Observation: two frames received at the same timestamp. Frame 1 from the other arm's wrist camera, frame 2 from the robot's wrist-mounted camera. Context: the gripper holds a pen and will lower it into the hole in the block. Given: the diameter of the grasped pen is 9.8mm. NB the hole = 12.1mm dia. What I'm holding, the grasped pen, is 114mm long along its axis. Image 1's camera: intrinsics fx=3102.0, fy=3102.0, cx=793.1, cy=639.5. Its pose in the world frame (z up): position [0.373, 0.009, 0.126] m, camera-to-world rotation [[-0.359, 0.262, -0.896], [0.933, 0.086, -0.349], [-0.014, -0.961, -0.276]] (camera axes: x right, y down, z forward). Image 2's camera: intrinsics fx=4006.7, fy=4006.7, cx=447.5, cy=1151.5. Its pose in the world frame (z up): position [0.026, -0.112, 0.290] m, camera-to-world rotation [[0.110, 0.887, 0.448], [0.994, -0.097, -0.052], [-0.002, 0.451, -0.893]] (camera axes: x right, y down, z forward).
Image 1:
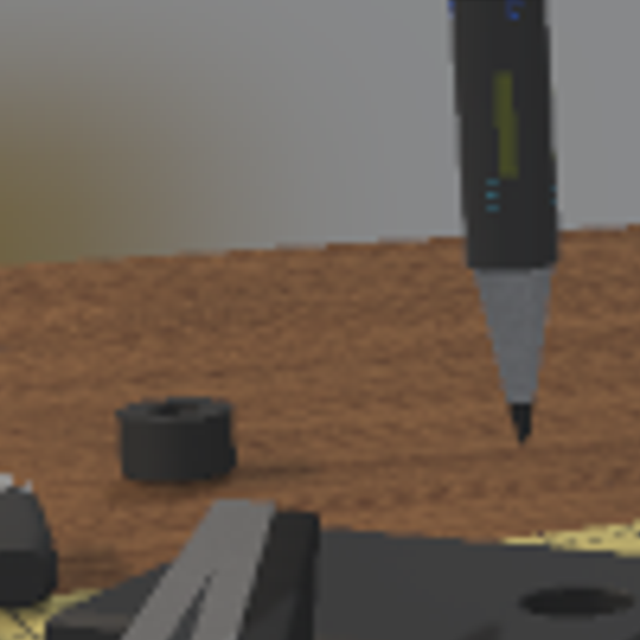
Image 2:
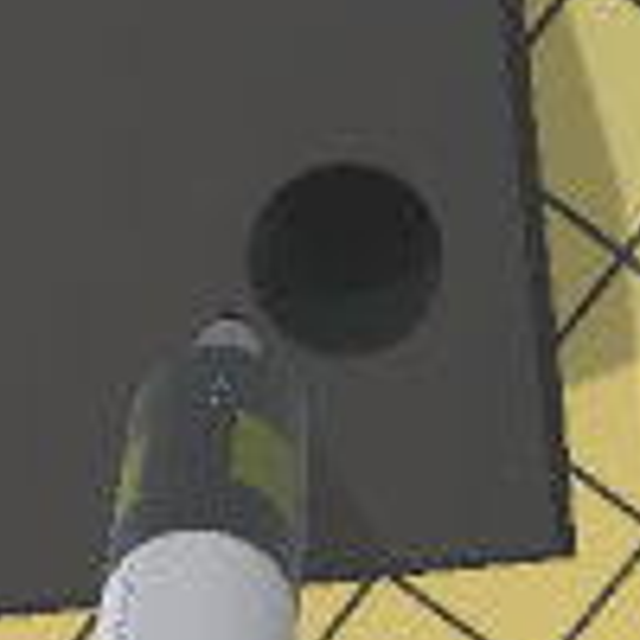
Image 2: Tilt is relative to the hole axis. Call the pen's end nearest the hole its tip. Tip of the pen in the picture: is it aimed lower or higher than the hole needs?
higher
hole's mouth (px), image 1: [577, 600]
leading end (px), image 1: [523, 445]
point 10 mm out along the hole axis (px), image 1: [574, 508]
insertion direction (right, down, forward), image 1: [0.01, 0.96, 0.28]
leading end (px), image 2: [231, 317]
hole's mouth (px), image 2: [348, 262]
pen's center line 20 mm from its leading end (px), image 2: [219, 433]
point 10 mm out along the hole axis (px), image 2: [344, 304]
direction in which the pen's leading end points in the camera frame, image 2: [-0.01, -0.50, 0.87]
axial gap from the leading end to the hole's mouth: 16.0 mm
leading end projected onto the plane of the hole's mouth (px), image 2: [244, 249]
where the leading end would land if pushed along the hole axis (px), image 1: [529, 592]
